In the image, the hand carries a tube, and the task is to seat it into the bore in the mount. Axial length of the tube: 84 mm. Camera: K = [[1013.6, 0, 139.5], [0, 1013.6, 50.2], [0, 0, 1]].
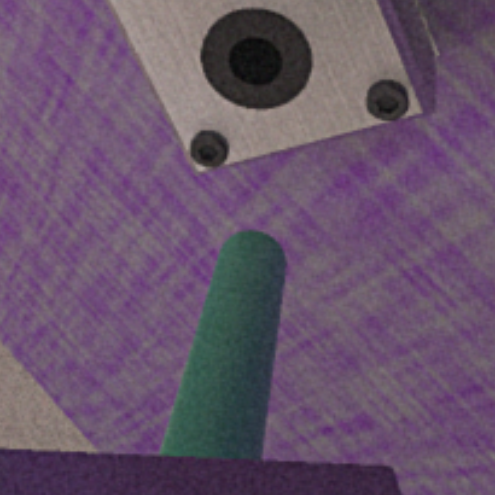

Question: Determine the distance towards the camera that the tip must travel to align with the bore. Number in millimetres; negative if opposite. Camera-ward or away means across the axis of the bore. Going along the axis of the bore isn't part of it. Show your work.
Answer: Tip at (252, 262), bore at (255, 61)
Gap along the axis ≈ 40.8 mm
Pushed straight in, it lands at (291, 88)
Its miss has a component of 16.8 px further from the camera
Scale that way ≈ 5.75 px/mm
Offset = 16.8 / 5.75 = 2.9 mm
So: 2.9
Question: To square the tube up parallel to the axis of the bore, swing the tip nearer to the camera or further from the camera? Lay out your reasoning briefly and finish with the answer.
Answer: If it were straight, the tube would be seen about 40° from end-on
It's seen about 23° from end-on
Its tail end leans 40 - 23 = 17° nearer to the camera, so its tip points further from the camera
So: Nearer
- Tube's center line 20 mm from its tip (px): (235, 343)
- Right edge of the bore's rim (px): (282, 68)
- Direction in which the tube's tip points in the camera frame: [0.19, -0.19, 0.96]
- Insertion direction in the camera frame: [0.24, -0.46, 0.85]
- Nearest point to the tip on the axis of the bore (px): (204, 228)
